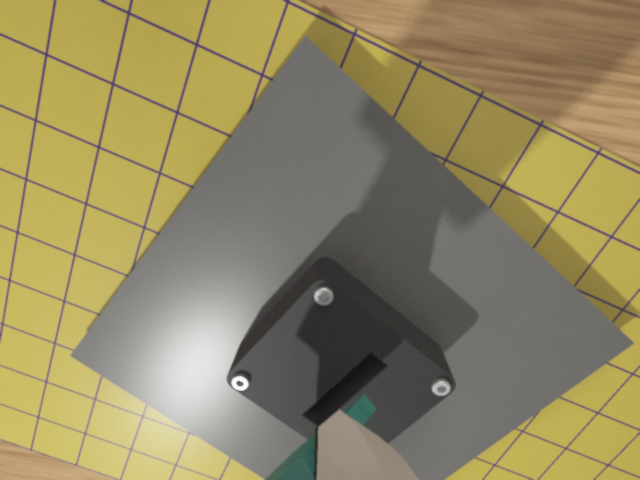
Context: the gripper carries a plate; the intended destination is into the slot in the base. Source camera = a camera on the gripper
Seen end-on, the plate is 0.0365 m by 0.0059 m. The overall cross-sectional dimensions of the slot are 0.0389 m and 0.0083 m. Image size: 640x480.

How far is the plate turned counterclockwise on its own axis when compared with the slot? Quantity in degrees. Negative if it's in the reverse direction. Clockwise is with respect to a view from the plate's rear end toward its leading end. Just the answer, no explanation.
-1
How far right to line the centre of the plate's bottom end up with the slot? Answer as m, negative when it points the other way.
0.0034
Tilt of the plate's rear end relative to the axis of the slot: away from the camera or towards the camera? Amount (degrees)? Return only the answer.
Towards, 20°
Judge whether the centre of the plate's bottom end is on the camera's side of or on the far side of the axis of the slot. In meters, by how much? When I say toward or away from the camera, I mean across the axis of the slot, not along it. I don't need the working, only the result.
Far side, 0.0041 m
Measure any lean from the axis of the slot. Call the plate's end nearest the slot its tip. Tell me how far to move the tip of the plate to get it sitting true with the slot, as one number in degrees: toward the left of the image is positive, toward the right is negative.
24°
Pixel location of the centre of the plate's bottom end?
(334, 429)
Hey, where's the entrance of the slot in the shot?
(343, 391)
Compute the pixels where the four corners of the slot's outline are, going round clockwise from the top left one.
(302, 415), (370, 353), (387, 366), (319, 426)
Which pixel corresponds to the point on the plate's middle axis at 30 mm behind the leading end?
(290, 476)
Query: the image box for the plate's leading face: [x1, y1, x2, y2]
[296, 393, 376, 463]
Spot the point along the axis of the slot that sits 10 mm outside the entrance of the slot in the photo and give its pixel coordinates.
(344, 411)
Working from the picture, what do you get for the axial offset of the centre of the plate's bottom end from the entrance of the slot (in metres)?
0.0142 m
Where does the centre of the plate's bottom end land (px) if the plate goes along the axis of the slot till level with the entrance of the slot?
(335, 399)
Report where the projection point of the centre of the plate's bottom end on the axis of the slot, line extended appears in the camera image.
(344, 420)
